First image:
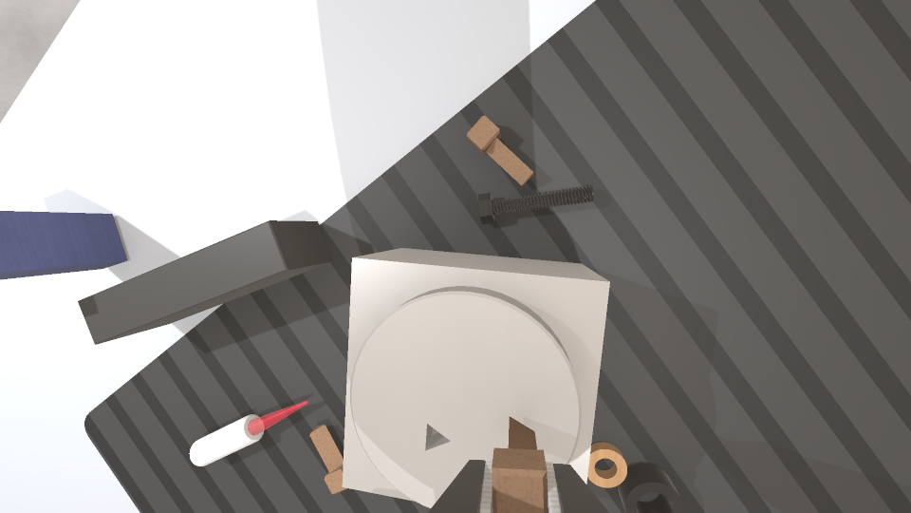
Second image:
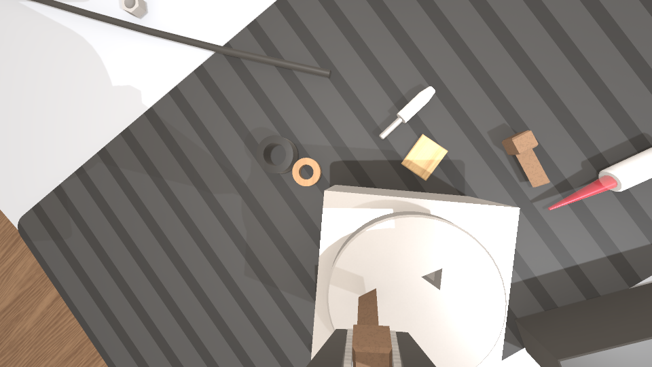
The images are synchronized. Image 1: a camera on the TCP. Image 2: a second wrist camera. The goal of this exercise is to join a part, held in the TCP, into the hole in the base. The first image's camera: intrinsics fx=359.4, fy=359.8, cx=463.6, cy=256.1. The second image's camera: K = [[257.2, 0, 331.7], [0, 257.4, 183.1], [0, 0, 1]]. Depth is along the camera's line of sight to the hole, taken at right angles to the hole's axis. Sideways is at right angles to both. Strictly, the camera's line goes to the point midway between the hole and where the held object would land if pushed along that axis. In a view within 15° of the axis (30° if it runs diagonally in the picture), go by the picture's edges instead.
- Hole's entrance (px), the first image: (434, 438)
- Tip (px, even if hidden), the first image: (517, 430)
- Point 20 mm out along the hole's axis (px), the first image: (417, 480)
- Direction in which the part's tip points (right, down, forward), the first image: [0.14, 0.05, 0.99]
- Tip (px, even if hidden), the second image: (370, 296)
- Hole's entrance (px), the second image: (434, 278)
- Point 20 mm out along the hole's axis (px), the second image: (450, 301)
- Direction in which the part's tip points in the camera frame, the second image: [0.13, -0.18, 0.98]
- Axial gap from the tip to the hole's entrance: 3.9 mm
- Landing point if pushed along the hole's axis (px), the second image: (370, 292)
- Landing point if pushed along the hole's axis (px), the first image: (518, 423)
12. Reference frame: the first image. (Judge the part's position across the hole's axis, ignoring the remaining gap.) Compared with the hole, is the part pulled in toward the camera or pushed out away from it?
Pulled in
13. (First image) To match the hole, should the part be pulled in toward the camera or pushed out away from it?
Pushed out
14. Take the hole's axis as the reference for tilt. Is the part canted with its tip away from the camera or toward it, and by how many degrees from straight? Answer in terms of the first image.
Tip away from the camera, 8°
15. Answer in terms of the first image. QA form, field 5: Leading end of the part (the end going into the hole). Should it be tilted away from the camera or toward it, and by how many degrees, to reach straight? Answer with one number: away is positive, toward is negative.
-8°
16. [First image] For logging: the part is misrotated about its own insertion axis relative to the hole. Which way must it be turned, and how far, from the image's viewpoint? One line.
clockwise 7 degrees
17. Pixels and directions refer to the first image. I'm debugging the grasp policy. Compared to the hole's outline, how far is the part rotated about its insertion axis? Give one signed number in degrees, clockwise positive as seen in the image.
-7°
